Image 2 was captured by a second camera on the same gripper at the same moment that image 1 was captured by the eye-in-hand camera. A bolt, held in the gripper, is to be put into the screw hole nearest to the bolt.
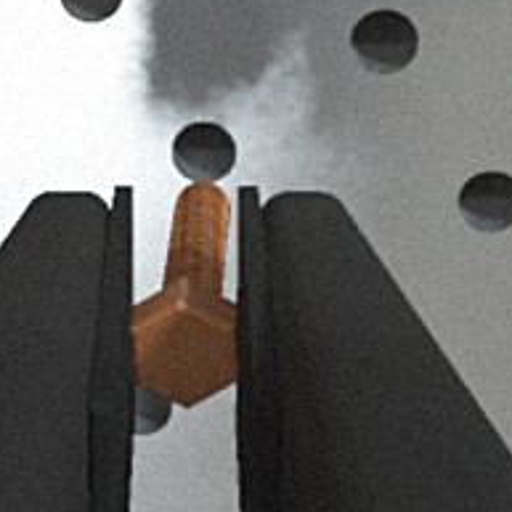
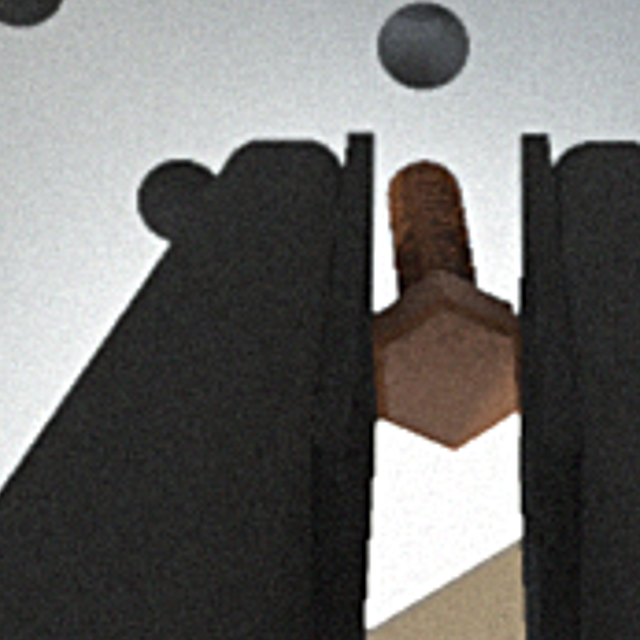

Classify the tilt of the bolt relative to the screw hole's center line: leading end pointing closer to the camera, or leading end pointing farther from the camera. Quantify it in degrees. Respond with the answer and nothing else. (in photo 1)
Closer, 1 deg
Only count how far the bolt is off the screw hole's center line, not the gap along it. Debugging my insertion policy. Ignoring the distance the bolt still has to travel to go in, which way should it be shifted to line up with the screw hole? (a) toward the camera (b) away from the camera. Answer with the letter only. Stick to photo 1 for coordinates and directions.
b
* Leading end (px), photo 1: (202, 205)
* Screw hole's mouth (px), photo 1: (203, 152)
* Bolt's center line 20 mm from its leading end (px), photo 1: (185, 342)
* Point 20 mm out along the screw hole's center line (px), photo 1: (199, 256)
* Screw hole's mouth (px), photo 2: (423, 46)
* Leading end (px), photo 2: (424, 194)
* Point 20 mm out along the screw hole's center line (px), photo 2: (428, 173)
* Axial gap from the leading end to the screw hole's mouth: 16.8 mm
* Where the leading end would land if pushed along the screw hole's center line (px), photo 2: (420, 86)
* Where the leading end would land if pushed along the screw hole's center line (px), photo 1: (206, 124)
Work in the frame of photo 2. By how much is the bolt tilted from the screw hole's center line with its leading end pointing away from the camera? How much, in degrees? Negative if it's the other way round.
1
